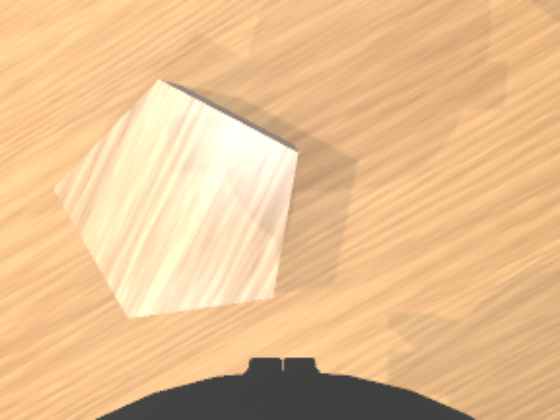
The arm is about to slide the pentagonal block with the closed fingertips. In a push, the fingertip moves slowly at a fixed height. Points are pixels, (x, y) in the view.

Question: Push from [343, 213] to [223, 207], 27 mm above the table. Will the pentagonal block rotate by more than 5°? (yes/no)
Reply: no
